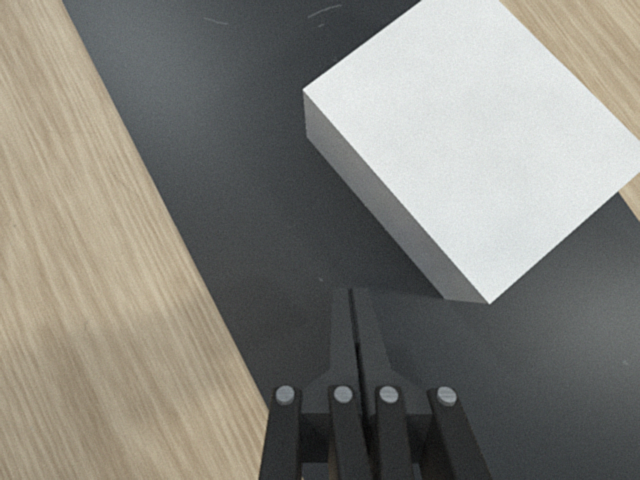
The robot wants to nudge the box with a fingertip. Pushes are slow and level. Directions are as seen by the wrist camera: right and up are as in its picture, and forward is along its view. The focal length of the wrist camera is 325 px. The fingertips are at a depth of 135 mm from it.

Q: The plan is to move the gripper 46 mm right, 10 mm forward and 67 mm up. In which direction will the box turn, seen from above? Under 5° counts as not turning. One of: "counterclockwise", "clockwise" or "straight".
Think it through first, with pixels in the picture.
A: The push goes from (348, 310) to (450, 154).
In the picture, it goes mostly up.
The center of mass is at (454, 145). Projected to the push's height, it's at (459, 140).
The push's line passes through the center of mass.
Pushing up, through the center of mass, slides it with almost no turn.
Answer: straight
